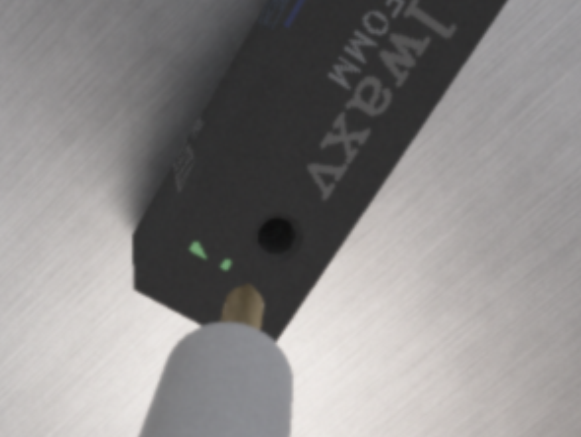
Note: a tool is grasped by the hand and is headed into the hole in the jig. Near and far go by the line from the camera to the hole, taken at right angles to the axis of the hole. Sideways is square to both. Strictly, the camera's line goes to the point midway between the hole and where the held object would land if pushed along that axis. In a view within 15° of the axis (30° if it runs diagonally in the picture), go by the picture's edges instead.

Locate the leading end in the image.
(248, 285)
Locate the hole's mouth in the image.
(277, 238)
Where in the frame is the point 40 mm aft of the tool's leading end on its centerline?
(217, 431)
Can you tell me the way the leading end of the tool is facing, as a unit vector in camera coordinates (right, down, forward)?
[0.13, -0.44, 0.89]
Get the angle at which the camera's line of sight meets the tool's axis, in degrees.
20°
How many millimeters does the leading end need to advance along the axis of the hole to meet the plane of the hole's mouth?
20.2 mm
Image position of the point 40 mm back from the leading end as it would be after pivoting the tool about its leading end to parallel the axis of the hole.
(301, 427)
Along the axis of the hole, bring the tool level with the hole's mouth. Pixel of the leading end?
(232, 242)
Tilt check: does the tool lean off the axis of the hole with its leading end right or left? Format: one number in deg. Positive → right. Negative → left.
10
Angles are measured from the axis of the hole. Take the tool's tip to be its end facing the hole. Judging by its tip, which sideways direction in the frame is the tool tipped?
Right
